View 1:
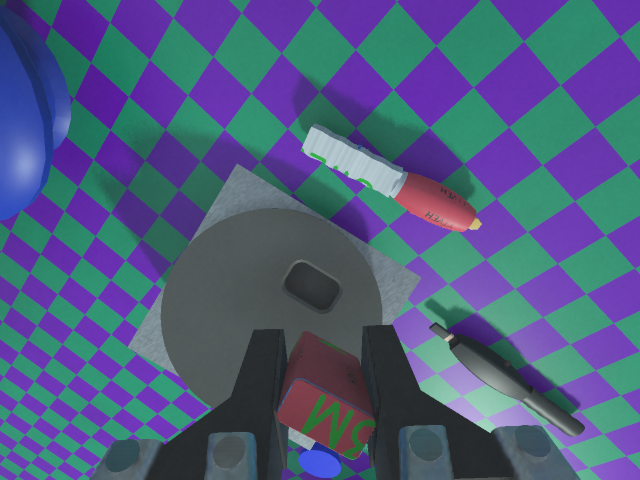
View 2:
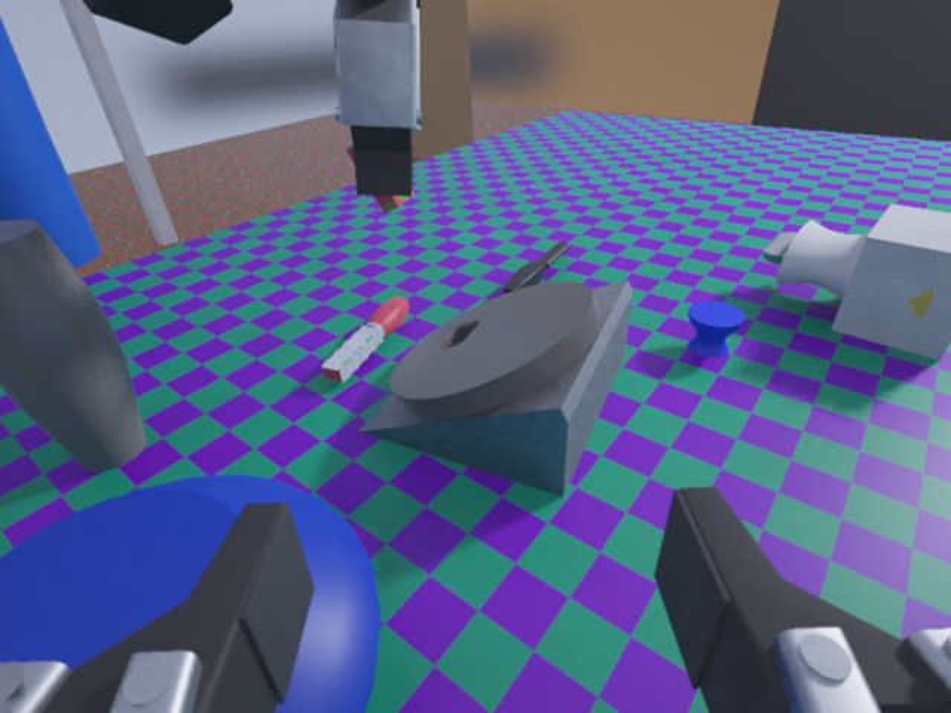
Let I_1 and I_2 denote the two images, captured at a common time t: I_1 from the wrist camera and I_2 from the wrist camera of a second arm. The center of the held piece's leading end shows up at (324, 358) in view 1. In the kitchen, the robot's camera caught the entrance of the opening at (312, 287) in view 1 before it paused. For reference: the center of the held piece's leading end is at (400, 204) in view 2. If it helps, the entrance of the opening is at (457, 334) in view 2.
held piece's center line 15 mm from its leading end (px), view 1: (325, 387)
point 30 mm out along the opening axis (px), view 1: (312, 310)
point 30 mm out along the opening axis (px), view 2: (425, 272)
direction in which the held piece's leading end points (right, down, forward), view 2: [0.47, 0.80, 0.37]
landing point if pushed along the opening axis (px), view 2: (463, 330)
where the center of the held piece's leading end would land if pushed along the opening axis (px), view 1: (318, 294)

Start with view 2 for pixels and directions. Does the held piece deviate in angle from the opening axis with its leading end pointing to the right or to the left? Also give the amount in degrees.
4° right

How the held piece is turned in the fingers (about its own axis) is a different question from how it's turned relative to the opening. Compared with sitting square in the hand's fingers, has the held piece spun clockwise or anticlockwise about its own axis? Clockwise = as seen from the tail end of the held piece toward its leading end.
clockwise

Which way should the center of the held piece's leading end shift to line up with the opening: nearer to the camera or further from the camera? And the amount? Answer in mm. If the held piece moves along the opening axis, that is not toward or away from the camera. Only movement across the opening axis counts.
2 mm nearer

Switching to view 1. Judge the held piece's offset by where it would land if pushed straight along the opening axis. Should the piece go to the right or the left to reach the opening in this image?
The left

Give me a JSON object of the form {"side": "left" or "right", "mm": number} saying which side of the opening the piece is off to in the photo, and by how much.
{"side": "right", "mm": 3}
